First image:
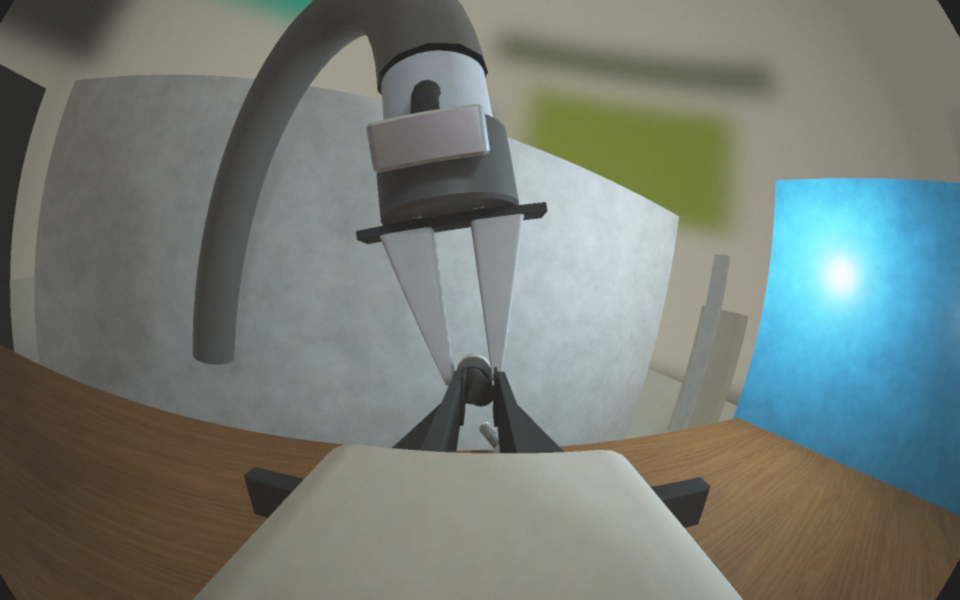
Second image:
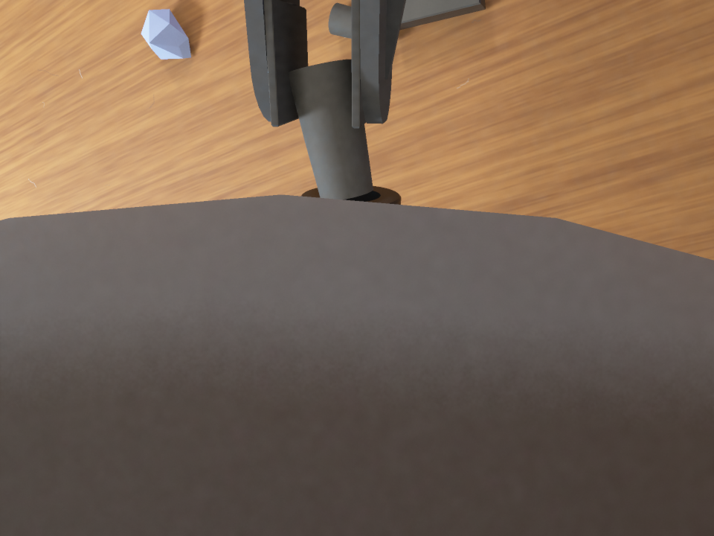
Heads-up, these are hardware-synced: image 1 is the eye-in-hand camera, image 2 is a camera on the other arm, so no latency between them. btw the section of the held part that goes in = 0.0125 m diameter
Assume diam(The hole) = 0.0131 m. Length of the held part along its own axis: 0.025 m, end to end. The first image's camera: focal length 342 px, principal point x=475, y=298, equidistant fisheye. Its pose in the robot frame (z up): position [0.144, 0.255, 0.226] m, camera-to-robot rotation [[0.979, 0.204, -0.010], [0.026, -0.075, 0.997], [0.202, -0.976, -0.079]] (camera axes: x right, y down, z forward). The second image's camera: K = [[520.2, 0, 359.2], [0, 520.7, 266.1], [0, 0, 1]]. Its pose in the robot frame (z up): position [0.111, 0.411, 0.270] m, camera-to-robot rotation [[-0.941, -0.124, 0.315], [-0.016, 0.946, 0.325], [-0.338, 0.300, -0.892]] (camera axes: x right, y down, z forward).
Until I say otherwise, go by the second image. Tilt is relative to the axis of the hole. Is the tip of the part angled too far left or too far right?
Too far right

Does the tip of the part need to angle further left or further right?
Further left

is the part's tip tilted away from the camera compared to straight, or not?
no

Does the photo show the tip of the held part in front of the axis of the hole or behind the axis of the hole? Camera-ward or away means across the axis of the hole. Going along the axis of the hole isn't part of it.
in front

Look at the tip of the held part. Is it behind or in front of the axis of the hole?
in front

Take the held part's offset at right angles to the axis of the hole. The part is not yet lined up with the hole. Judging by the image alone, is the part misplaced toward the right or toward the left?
Toward the left
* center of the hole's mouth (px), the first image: x=472, y=385
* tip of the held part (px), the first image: x=472, y=377
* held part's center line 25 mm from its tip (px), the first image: x=481, y=393
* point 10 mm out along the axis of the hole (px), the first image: x=472, y=391
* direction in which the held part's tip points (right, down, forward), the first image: [-0.19, -0.08, 0.98]
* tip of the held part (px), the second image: x=347, y=194
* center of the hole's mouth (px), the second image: x=350, y=195
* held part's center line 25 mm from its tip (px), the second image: x=321, y=68
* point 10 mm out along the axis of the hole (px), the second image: x=350, y=148
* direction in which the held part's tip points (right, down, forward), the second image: [0.19, 0.94, 0.29]
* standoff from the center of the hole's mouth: 1.3 mm
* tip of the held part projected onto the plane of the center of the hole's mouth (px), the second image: x=347, y=200
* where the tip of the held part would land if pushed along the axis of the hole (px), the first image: x=472, y=377

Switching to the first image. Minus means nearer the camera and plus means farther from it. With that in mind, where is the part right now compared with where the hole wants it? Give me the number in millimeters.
-5.0 mm

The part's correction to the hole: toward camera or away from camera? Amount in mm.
Away from camera, 5.0 mm.
